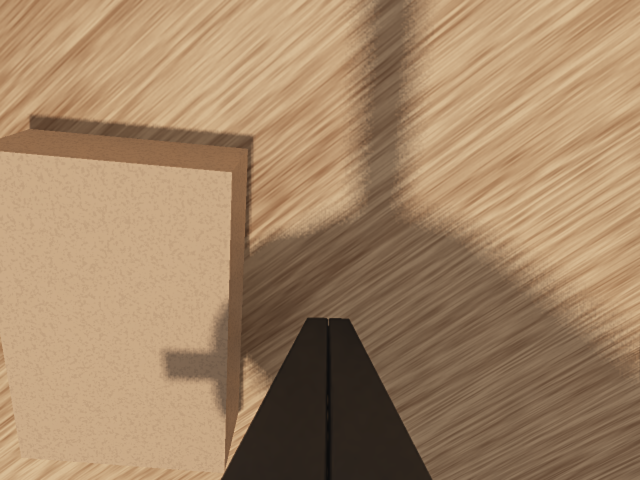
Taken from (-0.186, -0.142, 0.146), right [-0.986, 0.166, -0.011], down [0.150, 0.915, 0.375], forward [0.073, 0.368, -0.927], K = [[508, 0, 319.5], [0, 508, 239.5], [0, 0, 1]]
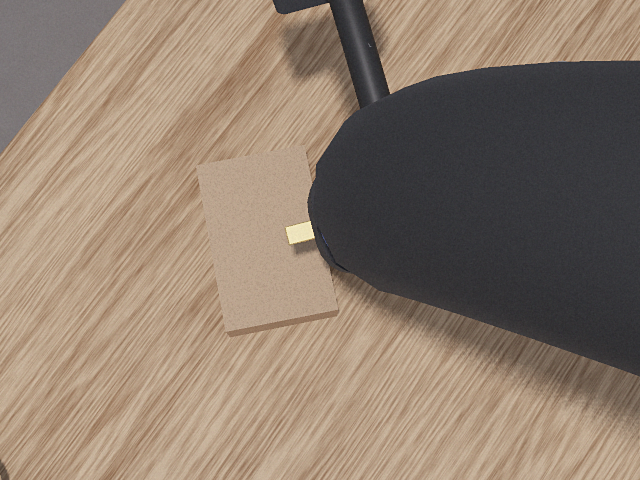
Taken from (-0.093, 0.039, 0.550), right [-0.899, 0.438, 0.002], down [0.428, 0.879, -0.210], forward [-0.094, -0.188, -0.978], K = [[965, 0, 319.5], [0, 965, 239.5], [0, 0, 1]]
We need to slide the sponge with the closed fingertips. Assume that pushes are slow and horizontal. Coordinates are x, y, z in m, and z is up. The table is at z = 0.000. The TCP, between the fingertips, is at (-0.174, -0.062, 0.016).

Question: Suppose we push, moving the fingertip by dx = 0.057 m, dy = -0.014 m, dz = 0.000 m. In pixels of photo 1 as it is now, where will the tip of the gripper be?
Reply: (128, 314)

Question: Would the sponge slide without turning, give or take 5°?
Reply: Yes.
